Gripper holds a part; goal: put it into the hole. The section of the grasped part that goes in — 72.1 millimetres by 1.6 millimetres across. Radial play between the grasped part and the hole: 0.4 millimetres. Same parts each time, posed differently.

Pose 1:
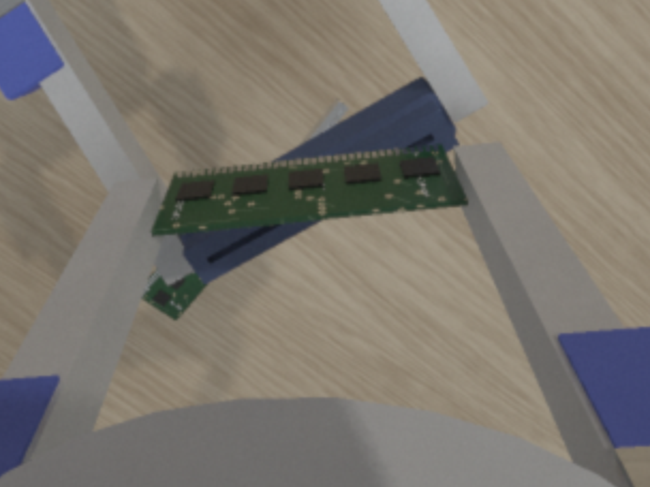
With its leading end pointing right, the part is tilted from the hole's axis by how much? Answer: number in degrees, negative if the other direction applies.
2.9
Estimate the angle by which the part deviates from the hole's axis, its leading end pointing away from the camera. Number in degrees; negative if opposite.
2.9
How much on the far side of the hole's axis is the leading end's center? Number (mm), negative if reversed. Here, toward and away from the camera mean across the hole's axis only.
-13.8
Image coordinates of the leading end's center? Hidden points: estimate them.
(306, 160)
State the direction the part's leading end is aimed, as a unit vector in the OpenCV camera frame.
[0.05, -0.27, 0.96]

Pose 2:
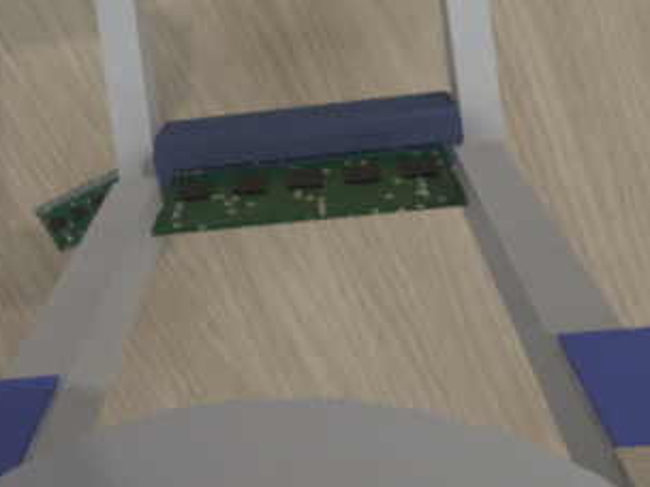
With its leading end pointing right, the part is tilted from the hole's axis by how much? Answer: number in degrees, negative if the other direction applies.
0.0
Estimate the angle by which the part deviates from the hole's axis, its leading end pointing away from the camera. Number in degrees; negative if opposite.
0.0
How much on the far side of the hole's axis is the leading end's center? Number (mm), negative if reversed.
0.0
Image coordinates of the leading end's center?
(306, 160)
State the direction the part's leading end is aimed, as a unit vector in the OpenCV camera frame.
[0.05, -0.27, 0.96]

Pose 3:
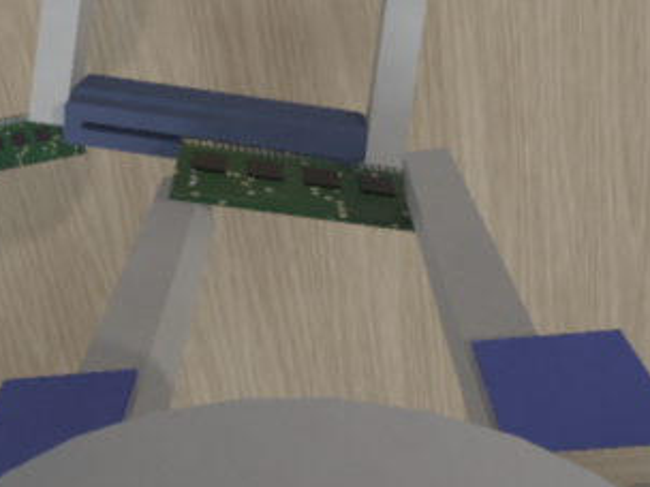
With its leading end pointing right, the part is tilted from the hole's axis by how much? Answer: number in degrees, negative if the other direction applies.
-5.5
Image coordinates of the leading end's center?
(315, 158)
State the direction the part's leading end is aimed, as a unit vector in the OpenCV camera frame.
[-0.02, -0.28, 0.96]

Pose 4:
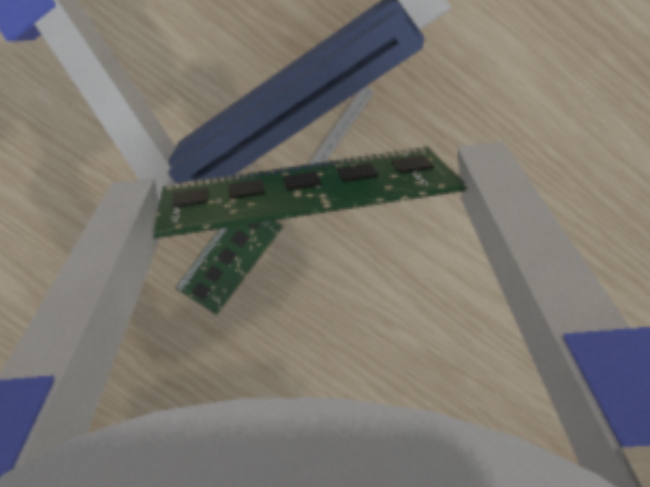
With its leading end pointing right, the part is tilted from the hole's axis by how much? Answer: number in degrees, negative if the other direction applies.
-7.4
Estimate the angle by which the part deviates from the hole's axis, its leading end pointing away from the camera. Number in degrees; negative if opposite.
5.9
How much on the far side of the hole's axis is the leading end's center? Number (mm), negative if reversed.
10.1
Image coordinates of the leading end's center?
(296, 168)
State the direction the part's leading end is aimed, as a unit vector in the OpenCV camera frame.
[-0.06, -0.16, 0.99]

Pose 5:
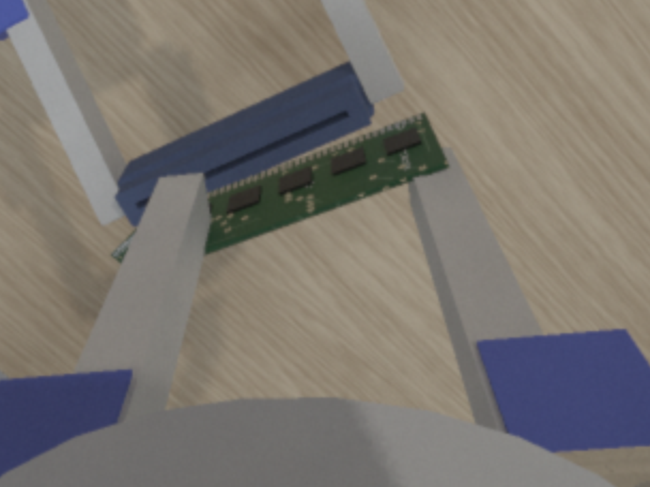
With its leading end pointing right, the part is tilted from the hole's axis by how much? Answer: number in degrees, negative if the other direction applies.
-0.9
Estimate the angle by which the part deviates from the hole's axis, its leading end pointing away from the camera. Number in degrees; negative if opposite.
2.5
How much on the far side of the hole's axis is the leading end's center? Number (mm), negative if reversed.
-13.8
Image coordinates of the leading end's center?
(298, 161)
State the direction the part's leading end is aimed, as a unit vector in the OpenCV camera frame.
[0.05, -0.27, 0.96]

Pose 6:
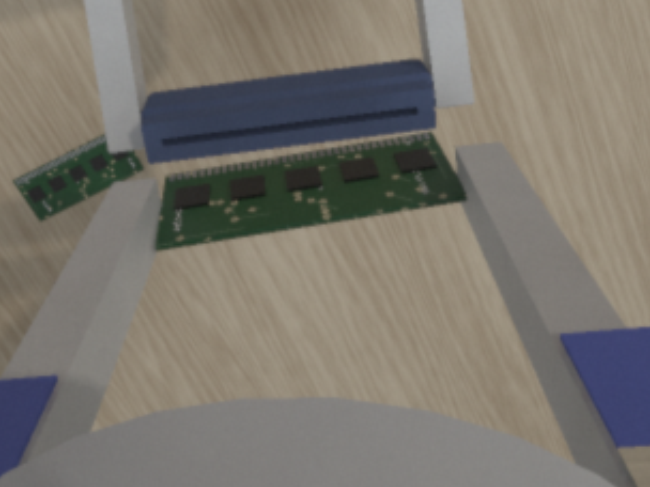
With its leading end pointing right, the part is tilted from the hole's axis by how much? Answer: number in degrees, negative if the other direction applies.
-2.7
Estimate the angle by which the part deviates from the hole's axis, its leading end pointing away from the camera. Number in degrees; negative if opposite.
-2.8
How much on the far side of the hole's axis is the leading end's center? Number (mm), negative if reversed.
3.1
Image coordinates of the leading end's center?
(298, 155)
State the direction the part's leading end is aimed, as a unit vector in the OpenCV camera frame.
[-0.05, -0.36, 0.93]

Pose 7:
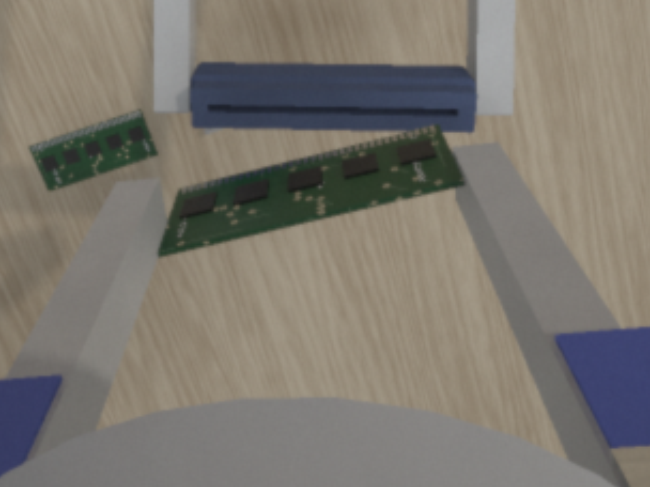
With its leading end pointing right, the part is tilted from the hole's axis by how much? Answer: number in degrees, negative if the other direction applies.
0.0
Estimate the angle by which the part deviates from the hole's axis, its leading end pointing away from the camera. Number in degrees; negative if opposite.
-1.0
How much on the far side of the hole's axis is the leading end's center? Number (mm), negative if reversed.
6.0
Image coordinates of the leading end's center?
(306, 159)
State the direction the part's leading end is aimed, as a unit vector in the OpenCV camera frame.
[0.05, -0.30, 0.95]

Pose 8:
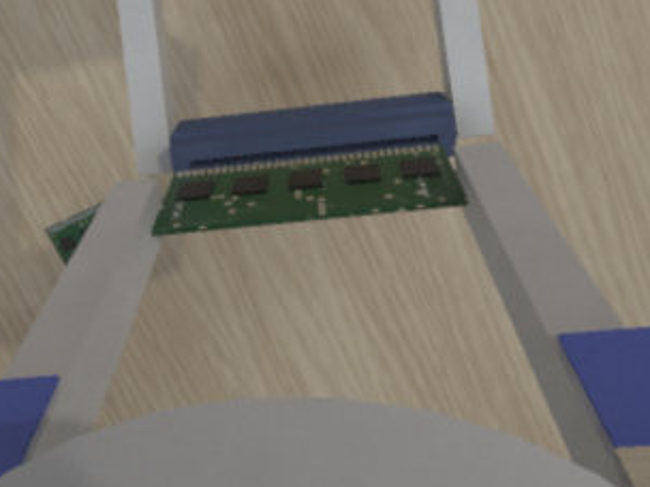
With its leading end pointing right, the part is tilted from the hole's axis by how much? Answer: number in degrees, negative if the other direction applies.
-0.2
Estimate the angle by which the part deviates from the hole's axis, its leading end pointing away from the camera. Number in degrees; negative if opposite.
-3.8
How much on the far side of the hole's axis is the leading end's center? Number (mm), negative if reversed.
-3.0
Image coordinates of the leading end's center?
(306, 160)
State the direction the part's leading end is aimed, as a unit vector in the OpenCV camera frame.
[0.05, -0.27, 0.96]
